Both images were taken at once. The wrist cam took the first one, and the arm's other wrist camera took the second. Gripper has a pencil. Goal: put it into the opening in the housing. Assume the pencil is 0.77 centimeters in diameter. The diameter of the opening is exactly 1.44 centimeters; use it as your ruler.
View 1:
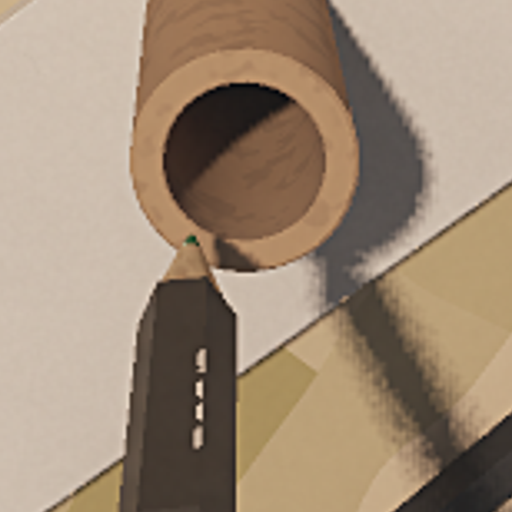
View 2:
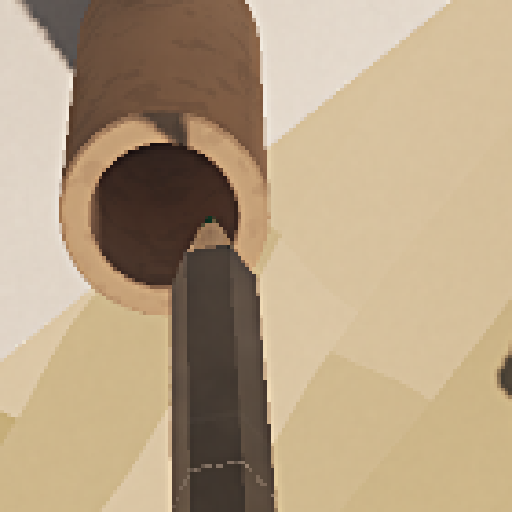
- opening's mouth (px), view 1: [244, 162]
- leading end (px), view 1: [191, 238]
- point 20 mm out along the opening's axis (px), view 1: [249, 245]
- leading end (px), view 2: [210, 219]
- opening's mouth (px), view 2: [164, 217]
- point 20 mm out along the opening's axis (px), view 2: [161, 305]
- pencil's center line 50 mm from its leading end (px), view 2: [221, 456]
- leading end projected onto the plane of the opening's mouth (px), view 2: [210, 180]
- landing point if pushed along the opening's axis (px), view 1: [192, 200]
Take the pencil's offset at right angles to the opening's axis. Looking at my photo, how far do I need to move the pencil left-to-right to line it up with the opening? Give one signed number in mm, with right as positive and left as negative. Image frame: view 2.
-4.4 mm
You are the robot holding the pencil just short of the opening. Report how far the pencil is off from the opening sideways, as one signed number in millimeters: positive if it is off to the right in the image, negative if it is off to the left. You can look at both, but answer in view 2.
+4.4 mm
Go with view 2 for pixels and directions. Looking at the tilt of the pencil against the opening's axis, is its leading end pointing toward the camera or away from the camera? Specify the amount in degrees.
away, 2°
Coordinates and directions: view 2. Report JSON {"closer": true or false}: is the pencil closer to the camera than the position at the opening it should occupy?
{"closer": true}
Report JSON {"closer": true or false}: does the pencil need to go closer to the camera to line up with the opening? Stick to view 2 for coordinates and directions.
{"closer": false}
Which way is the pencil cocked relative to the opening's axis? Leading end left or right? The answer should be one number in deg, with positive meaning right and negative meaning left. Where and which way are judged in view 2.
-1
